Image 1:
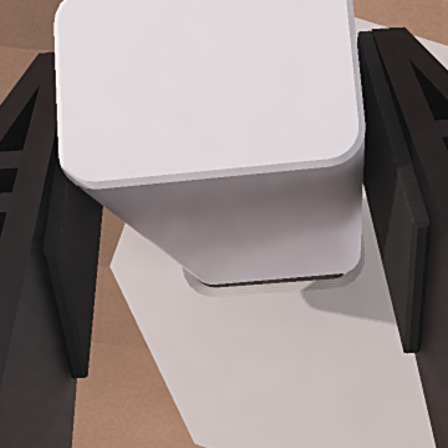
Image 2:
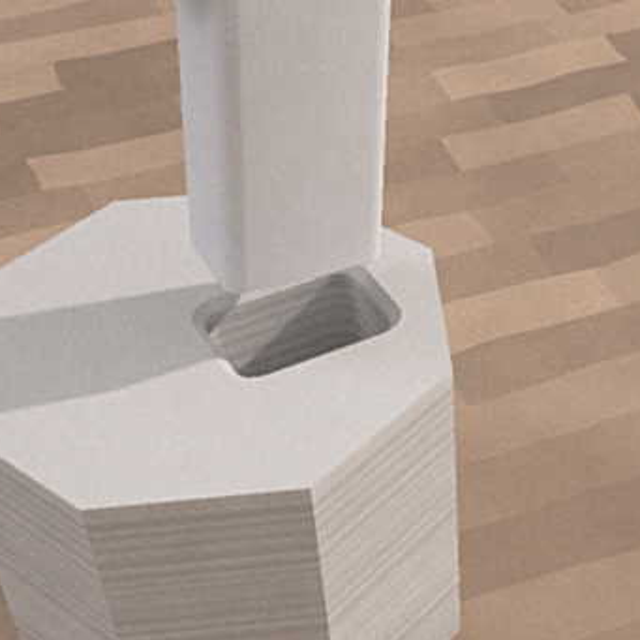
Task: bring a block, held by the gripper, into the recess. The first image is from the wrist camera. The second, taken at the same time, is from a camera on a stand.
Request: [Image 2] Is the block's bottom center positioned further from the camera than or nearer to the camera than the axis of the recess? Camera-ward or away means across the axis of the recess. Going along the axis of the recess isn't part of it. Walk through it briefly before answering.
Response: Bottom at (285, 249), recess at (296, 315)
Gap along the axis ≈ 13.1 mm
Pushed straight in, it lands at (293, 310)
Its miss has a component of 5.2 px further from the camera
Scale that way ≈ 3.42 px/mm
Offset = 5.2 / 3.42 = 1.5 mm
Answer: Further

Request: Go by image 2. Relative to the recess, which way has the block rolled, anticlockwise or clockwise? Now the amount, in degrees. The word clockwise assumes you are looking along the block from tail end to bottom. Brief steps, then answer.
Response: Across its bottom, its midline runs from (209, 267) to (357, 233)
Matched to the recess, that would run from (209, 267) to (357, 233)
So it's rolled about 0°
Answer: 0°

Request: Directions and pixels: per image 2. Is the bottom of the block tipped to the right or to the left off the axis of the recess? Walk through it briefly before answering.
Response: Bottom at (285, 249)
30 mm back along its center line: (283, 89)
If it were straight, that would be at (265, 93)
The difference has a component of 18.5 px to the right
At about 6.33 px/mm, that's 18.5 / 6.33 = 2.9 mm
Its tail end leans asin(2.9 / 30) = 6° that way, so its bottom points to the left
Answer: Left

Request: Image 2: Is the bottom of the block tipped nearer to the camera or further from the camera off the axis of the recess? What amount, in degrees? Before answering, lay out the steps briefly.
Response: Bottom at (285, 249)
30 mm back along its center line: (283, 89)
If it were straight, that would be at (265, 93)
The difference has a component of 3.2 px further from the camera
At about 3.14 px/mm, that's 3.2 / 3.14 = 1.0 mm
Its tail end leans asin(1.0 / 30) = 2° that way, so its bottom points nearer to the camera
Answer: Nearer, 2°

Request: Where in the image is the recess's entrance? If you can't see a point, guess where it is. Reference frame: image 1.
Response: (270, 225)

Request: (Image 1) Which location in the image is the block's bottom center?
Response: (272, 221)

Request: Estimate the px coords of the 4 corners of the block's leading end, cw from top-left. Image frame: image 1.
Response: (190, 175), (348, 159), (358, 268), (197, 282)

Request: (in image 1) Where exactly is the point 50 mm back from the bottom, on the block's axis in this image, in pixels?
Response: (241, 151)

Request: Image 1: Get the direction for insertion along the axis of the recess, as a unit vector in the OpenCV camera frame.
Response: [0.00, 0.20, 0.98]

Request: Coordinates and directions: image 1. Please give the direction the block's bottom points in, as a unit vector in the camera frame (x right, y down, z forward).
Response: [0.11, 0.20, 0.98]

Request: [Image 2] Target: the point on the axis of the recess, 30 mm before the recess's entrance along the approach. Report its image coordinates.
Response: (278, 170)

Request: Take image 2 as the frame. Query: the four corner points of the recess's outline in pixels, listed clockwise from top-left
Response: (196, 310), (346, 259), (398, 320), (242, 375)

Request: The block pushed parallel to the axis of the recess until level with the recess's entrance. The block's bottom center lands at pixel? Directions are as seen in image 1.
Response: (271, 233)
